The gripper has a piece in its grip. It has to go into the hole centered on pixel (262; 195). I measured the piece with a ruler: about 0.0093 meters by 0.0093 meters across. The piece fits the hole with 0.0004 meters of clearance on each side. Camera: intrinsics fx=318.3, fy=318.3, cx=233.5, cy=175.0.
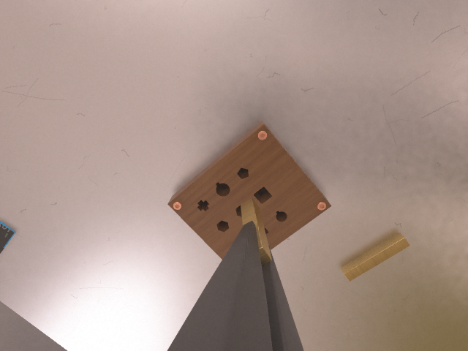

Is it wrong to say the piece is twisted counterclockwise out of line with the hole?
Yes
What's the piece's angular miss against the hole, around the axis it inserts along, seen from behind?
7.5 degrees clockwise
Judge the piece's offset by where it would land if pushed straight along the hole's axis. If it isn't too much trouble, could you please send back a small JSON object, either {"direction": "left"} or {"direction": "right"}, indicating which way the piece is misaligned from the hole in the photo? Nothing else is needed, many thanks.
{"direction": "left"}
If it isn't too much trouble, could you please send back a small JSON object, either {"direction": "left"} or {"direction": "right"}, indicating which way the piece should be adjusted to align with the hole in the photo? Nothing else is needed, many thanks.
{"direction": "right"}
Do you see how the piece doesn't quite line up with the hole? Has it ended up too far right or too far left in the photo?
It's ended up too far left.
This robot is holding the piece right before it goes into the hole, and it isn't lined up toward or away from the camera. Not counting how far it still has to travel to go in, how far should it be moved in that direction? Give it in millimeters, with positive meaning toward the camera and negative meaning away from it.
-4.9 mm
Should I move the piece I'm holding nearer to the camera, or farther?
I should move it farther.
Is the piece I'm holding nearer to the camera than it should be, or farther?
It's nearer than it should be.
